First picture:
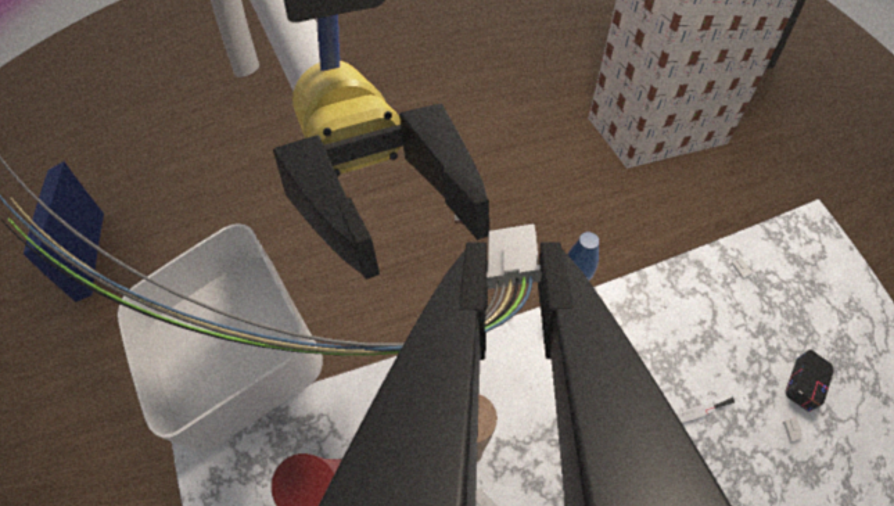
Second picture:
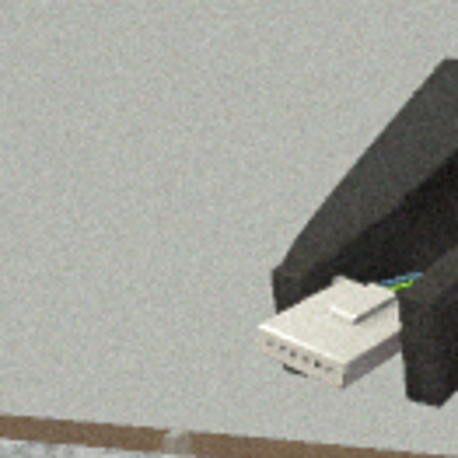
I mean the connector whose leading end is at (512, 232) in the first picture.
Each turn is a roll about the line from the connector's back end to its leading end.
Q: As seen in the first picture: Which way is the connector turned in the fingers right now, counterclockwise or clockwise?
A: Counterclockwise
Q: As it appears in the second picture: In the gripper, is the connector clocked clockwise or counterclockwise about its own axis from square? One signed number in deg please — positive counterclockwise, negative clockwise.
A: -12
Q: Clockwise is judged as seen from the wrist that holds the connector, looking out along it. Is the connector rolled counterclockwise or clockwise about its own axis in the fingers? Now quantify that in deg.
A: Counterclockwise, 12 degrees
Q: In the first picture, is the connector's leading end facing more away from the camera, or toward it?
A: Away
